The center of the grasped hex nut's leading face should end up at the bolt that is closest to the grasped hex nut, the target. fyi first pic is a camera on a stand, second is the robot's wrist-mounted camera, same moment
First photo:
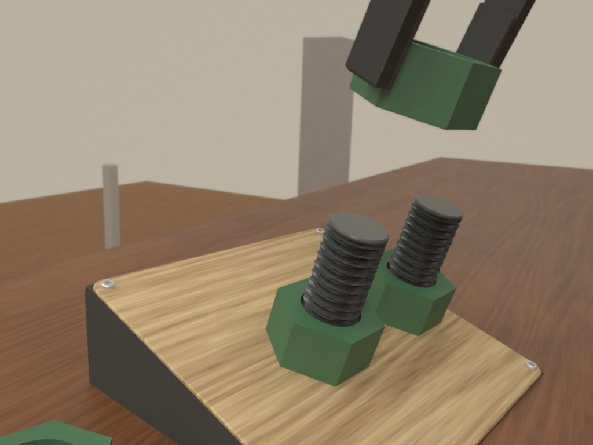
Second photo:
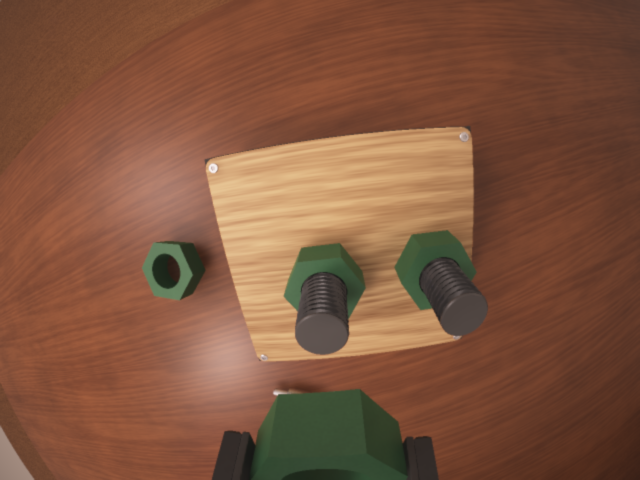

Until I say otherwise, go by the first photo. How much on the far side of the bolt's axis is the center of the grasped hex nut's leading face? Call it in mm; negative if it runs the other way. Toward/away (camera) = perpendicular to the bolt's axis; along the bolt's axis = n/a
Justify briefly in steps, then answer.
The first photo: leading end at [411, 109], bolt at [359, 225]
The second photo: leading end at [326, 428], bolt at [321, 336]
Let g be the gap along the axis, d the offset away from the first photo's camera, and s the offset to the right in the first photo
s ≈ 3.5 mm
In the first photo it looks 42.4 mm out along the axis: 0.93 g + 0.37 d = 42.4
In the second photo it looks 3.3 mm across the axis (right is positive): 0.78 d + 0.63 s = 3.3
Solving: g = 45.0 mm, d = 1.4 mm
Answer: 1.4
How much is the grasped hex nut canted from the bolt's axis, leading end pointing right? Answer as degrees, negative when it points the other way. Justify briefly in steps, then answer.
Leading end at [411, 109]
20 mm back along its center line: [434, 49]
If it were straight, that would be at [433, 48]
The difference has a component of 1.0 px right
At about 3.16 px/mm, that's 1.0 / 3.16 = 0.3 mm
Its tail end leans asin(0.3 / 20) = 1° that way, so its leading end points left
Answer: -1
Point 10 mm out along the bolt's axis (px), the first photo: [368, 201]
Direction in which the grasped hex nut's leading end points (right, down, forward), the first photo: [-0.28, 0.88, 0.39]
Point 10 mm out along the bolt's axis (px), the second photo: [320, 351]
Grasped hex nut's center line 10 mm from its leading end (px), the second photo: [326, 455]
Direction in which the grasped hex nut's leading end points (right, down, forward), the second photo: [0.02, -0.35, 0.93]
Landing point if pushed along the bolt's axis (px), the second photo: [329, 339]
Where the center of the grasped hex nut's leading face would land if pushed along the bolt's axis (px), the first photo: [369, 227]
